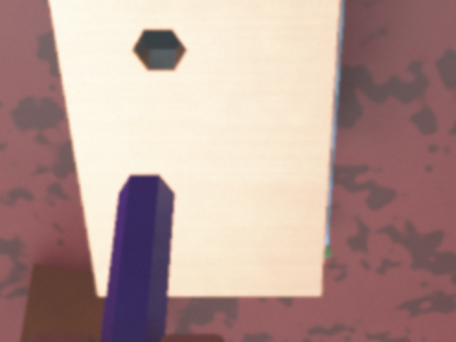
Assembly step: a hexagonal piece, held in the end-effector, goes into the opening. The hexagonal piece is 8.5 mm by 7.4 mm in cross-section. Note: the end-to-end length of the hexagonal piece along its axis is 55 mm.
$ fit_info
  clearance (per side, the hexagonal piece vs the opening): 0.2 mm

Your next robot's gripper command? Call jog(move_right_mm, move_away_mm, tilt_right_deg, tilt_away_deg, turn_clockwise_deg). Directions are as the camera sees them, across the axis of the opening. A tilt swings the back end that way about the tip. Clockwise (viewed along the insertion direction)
jog(0.0, 0.2, 0, 0, 0)
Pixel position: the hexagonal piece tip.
[146, 193]
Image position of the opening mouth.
[159, 50]
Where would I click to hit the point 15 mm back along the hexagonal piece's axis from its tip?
[139, 266]
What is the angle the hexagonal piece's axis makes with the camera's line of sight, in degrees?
42
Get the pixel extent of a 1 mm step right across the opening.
6.0
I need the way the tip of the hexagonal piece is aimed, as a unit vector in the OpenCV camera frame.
[0.00, -0.79, 0.61]
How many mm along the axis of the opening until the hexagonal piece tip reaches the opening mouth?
35.6 mm
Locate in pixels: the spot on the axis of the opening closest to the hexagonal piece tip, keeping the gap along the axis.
[146, 194]
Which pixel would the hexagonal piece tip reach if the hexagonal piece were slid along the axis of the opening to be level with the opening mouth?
[159, 49]
